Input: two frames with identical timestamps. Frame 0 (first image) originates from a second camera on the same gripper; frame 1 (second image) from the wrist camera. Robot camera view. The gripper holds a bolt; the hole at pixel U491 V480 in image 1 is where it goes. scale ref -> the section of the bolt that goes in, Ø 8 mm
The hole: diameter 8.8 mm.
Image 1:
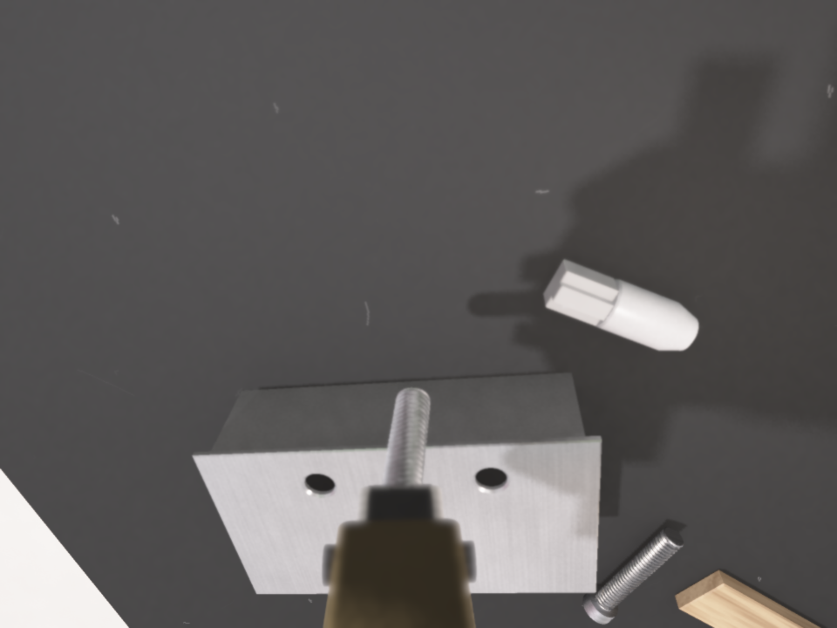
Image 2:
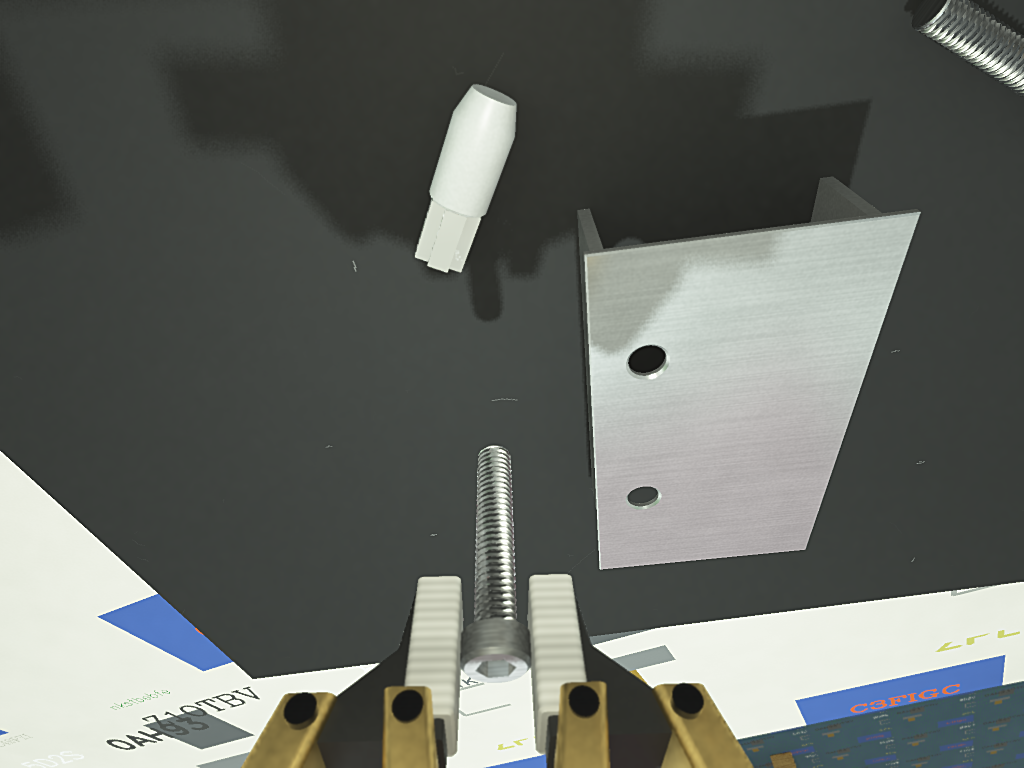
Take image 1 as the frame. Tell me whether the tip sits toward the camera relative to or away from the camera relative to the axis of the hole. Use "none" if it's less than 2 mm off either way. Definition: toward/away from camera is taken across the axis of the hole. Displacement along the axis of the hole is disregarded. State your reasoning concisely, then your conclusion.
Image 1: tip at x=413, y=399, hole at x=491, y=480
Image 2: tip at x=494, y=455, hole at x=647, y=362
Let g be the gap along the axis, d the offset away from image 1's camera, and s the offset to the right in image 1
s ≈ -20.2 mm
In image 1 it looks -17.9 mm out along the axis: 0.74 g + 0.67 d + 0.05 s = -17.9
In image 2 it looks -40.8 mm across the axis (right is positive): 0.91 d + 0.4 s = -40.8
Solving: g = 9.7 mm, d = -36.0 mm
=> Toward

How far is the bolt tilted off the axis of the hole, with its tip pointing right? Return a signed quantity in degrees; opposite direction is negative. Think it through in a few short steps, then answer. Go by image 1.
Tip at x=413, y=399
20 mm back along its center line: x=404, y=464
If it were straight, that would be at x=404, y=464
The difference has a component of 0.0 px left
At about 4.93 px/mm, that's 0.0 / 4.93 = 0.0 mm
Its back end leans asin(0.0 / 20) = 0° that way
=> 0

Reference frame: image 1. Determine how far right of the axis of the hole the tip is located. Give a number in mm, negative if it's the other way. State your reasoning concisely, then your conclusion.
Tip at x=413, y=399, hole at x=491, y=480
Gap along the axis ≈ 9.3 mm
Pushed straight in, it lands at x=416, y=374
Its miss has a component of 78.4 px left
Scale that way ≈ 3.88 px/mm
Offset = 78.4 / 3.88 = 20.2 mm
=> -20.2
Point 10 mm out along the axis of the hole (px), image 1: x=492, y=510
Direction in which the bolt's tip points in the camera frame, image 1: [0.08, -0.54, 0.84]
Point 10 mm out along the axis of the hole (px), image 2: x=657, y=390
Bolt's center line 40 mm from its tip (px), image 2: x=495, y=614
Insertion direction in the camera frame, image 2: [-0.03, -0.63, 0.78]
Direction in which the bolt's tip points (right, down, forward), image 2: [-0.03, -0.63, 0.78]
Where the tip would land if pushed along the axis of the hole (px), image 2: x=494, y=428
